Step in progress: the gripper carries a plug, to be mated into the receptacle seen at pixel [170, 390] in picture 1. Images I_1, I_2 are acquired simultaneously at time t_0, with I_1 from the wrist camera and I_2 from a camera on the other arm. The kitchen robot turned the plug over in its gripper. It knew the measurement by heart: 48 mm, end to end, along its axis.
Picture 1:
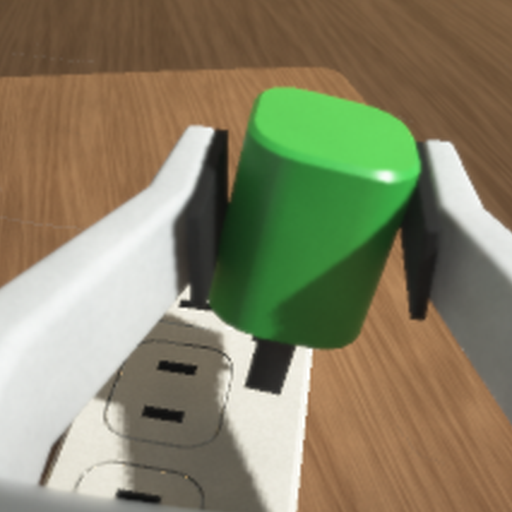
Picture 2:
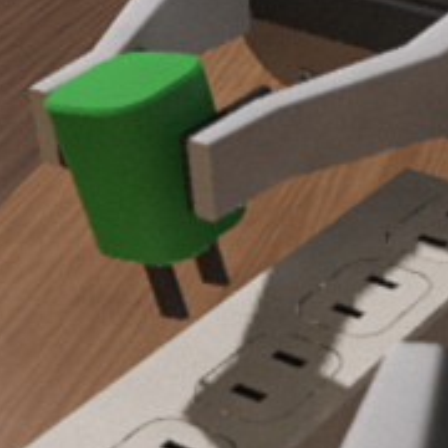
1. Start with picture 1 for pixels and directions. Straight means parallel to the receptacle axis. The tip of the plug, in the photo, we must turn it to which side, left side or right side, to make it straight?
right

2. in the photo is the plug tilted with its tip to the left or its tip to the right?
left

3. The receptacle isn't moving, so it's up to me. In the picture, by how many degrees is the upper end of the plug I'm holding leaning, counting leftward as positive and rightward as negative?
-10°

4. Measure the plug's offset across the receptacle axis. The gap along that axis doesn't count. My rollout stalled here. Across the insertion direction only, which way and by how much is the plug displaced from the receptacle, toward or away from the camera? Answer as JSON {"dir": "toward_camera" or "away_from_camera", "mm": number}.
{"dir": "toward_camera", "mm": 4}

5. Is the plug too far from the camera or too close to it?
Too close to the camera, by 4 mm.

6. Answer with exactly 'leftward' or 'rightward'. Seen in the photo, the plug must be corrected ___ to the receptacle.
leftward

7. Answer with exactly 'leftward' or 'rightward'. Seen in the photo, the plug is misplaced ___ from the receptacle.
rightward

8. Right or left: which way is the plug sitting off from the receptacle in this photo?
right
